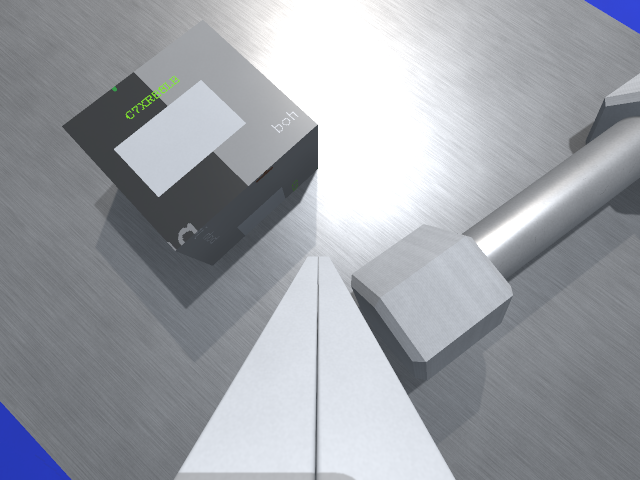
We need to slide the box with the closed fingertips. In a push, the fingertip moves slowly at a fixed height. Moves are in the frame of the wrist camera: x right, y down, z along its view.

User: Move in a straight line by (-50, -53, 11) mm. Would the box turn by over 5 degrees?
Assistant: No.

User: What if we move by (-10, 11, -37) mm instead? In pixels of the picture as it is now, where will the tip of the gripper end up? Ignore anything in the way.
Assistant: (280, 323)

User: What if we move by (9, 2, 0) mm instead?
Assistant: (341, 275)

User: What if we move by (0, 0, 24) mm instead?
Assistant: (318, 264)

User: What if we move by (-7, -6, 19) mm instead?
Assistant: (303, 252)

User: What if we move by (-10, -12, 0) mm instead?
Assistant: (291, 238)
